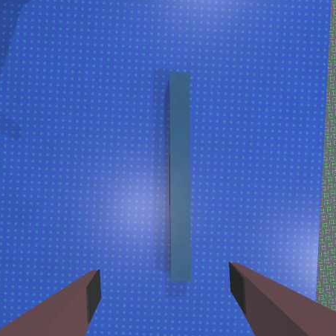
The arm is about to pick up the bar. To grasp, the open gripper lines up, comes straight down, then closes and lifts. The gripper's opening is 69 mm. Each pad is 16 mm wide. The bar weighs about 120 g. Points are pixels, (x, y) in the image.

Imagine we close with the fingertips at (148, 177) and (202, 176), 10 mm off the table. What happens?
It's held firmly, and lifts cleanly.
